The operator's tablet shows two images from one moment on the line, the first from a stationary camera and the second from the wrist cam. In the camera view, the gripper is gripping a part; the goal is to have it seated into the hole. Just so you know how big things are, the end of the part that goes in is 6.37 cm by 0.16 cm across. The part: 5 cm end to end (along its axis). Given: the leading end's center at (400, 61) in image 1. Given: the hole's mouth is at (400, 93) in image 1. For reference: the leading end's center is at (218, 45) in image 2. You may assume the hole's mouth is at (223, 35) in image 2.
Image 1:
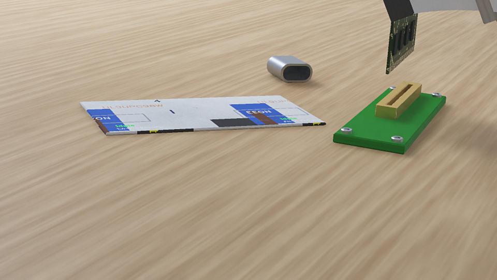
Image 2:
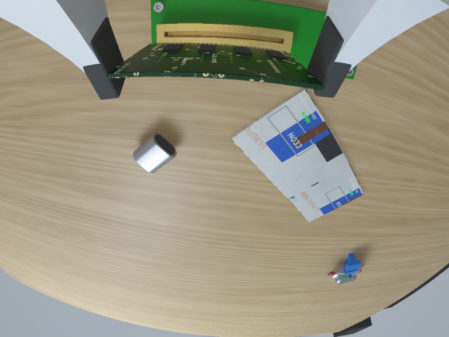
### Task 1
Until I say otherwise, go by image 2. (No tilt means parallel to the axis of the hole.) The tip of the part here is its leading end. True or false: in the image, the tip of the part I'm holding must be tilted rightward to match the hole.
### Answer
True
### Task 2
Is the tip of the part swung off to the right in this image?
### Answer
No.
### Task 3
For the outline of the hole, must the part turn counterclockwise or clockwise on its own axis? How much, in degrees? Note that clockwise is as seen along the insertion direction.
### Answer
1 degree counterclockwise
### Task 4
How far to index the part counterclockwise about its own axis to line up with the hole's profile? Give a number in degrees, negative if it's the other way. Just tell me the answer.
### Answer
1
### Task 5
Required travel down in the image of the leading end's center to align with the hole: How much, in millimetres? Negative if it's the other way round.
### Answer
-2
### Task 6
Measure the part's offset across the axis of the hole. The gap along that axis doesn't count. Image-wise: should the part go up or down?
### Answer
Up
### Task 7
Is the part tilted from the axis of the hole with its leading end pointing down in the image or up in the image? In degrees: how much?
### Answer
0 degrees
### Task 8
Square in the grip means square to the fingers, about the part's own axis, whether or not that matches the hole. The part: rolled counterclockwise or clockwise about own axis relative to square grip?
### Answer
clockwise
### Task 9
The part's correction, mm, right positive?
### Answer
2 mm
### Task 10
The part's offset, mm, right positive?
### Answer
-2 mm
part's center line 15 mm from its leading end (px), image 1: (403, 37)
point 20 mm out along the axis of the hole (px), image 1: (404, 61)
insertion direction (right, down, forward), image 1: [-0.07, 0.96, 0.29]
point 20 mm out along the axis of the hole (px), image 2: (221, 40)
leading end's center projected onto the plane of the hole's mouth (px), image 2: (220, 39)
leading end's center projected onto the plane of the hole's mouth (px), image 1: (396, 92)
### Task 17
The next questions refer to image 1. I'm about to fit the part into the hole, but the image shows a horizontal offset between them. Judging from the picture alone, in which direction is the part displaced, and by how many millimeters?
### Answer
Left, 2 mm.
